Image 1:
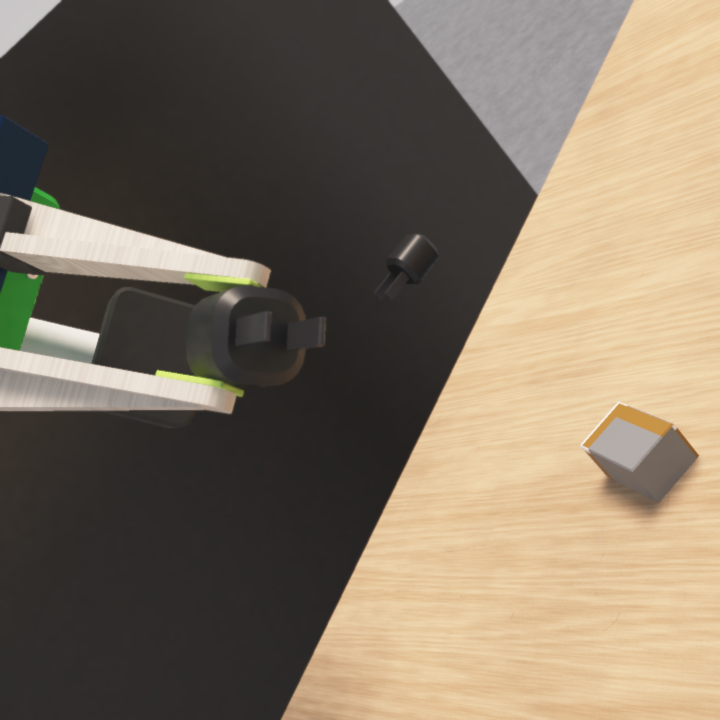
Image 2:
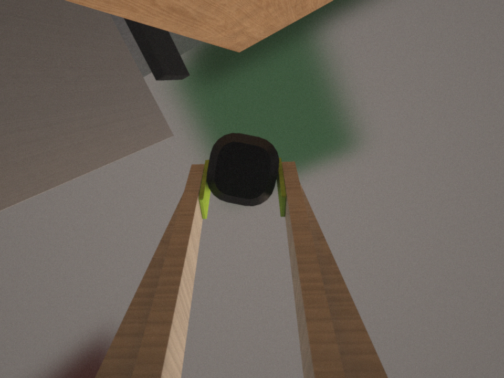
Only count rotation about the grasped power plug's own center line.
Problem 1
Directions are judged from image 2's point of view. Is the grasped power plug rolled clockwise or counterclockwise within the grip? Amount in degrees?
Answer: 13° clockwise
